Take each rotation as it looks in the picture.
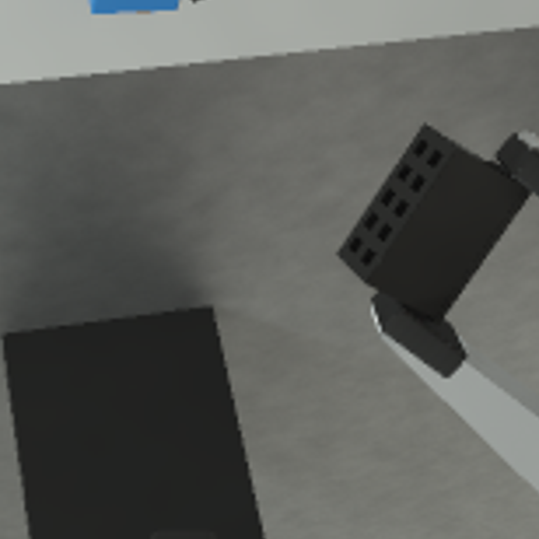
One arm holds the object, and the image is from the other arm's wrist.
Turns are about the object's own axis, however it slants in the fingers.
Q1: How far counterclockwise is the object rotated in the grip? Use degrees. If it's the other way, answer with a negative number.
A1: 5

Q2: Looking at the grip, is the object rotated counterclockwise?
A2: Yes
